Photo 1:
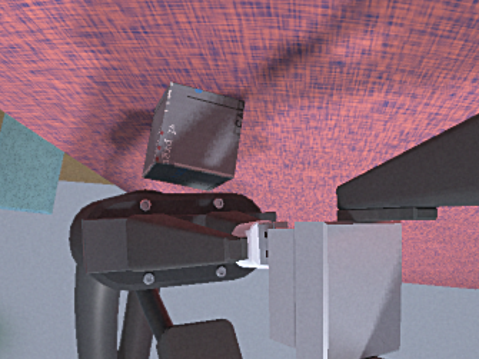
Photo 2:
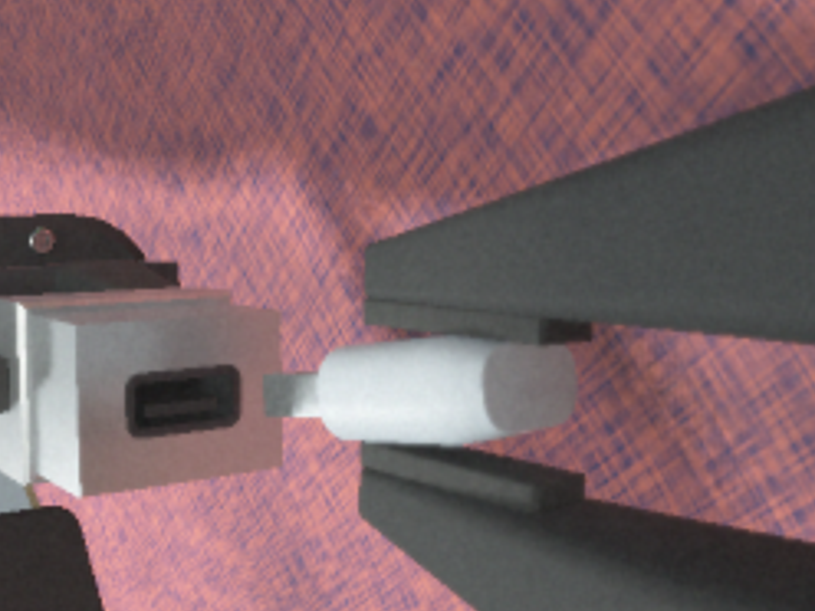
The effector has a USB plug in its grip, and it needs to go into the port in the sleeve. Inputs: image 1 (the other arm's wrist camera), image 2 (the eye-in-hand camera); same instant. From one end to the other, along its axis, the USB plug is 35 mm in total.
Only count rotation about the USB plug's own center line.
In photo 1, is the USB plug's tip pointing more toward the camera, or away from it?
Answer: Toward
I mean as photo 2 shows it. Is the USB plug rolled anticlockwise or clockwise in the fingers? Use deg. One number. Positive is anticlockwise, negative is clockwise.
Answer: 0
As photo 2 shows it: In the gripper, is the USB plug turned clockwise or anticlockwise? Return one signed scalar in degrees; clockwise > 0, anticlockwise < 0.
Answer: 0
